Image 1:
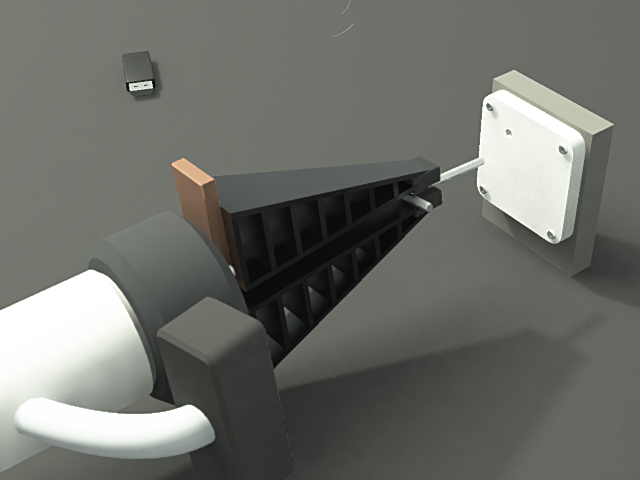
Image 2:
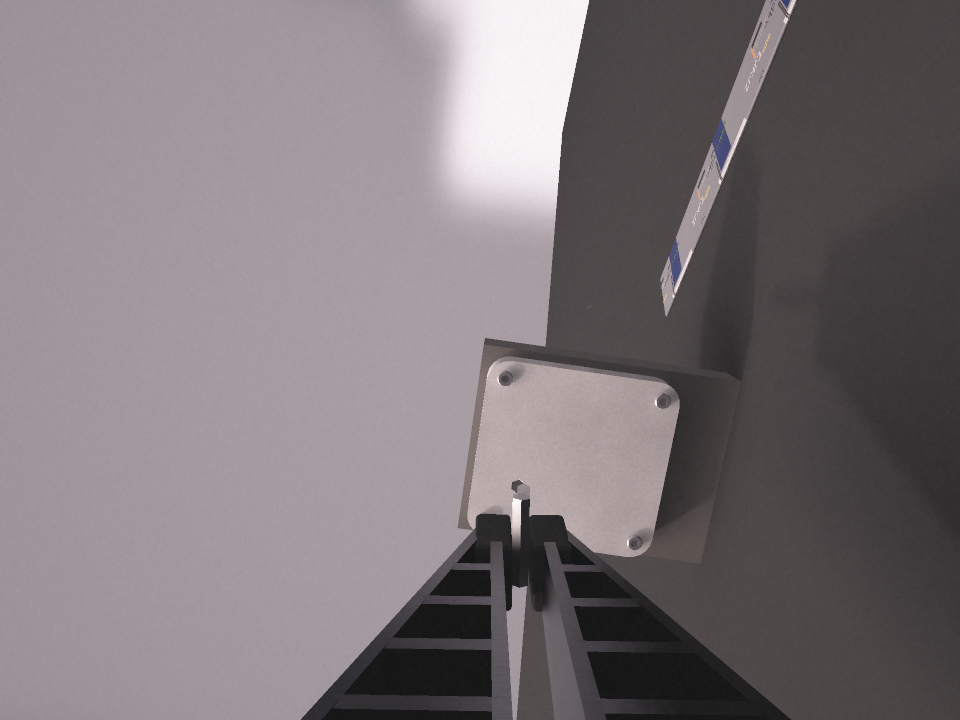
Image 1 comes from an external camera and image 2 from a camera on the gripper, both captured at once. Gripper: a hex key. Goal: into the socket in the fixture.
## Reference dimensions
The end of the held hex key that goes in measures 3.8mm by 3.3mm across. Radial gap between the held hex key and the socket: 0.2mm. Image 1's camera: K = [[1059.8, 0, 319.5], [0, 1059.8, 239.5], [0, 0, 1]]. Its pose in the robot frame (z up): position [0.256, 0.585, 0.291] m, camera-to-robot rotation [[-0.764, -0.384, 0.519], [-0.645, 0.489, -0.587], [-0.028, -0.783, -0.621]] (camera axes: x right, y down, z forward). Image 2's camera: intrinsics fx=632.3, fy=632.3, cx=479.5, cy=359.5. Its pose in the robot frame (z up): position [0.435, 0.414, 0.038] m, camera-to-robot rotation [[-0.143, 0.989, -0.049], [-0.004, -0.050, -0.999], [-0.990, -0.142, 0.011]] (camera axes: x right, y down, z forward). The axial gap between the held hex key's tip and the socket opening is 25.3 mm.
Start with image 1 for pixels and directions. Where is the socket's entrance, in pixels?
(508, 133)
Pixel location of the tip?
(482, 160)
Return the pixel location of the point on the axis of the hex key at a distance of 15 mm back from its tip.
(457, 171)
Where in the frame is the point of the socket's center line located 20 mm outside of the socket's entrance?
(476, 148)
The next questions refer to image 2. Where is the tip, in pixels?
(523, 489)
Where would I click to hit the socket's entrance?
(518, 486)
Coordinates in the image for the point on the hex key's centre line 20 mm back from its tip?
(522, 520)
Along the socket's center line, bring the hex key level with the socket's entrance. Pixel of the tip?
(521, 457)
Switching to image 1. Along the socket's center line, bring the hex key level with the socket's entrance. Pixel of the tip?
(523, 141)
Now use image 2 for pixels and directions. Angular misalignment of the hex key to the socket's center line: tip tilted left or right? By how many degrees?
3° right
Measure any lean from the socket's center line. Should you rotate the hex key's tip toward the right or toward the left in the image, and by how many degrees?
Toward the left, 3°
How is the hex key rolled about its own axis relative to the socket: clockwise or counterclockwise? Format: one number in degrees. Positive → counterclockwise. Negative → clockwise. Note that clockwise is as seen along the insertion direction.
7
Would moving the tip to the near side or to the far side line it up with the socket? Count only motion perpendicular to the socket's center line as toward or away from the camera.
far side
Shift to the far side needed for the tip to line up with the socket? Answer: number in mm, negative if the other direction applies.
9.2
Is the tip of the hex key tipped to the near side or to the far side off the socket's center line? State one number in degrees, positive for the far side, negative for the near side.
1
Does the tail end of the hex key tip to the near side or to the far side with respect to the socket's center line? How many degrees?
1° to the near side
